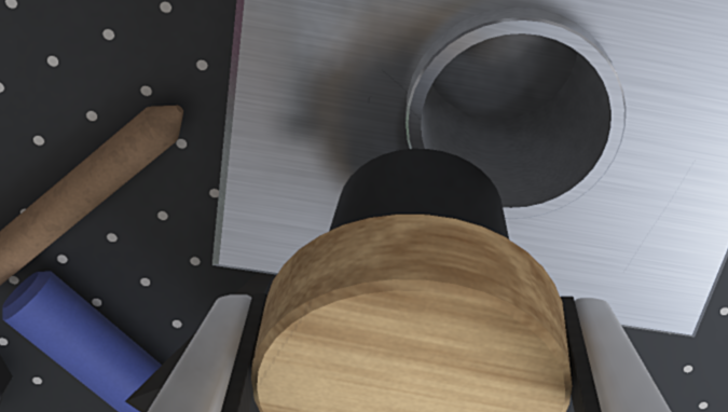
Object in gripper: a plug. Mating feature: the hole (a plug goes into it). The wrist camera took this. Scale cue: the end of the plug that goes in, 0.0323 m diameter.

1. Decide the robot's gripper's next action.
Tilt the plug's tail end 3° right and 10° towards the camera, pivoting on its leading end. Move the plug 18.0 mm right and 12.2 mm towards the camera. Then guide it straight in.
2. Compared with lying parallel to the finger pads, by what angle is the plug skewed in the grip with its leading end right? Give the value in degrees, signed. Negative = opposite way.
2
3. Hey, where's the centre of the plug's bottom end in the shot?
(420, 214)
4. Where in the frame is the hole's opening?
(516, 125)
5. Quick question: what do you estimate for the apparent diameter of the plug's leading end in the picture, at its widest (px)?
165
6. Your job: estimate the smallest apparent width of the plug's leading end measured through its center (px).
124
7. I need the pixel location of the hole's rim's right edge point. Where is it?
(611, 115)
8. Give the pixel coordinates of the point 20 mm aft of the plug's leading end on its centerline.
(416, 297)
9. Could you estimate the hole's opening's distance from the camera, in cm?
16.2 cm
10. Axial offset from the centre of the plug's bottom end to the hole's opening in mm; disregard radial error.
6.3 mm
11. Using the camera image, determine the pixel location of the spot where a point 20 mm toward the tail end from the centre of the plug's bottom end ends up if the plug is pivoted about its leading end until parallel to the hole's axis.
(420, 279)
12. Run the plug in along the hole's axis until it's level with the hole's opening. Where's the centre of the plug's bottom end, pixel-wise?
(420, 197)
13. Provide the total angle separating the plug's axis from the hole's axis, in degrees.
11
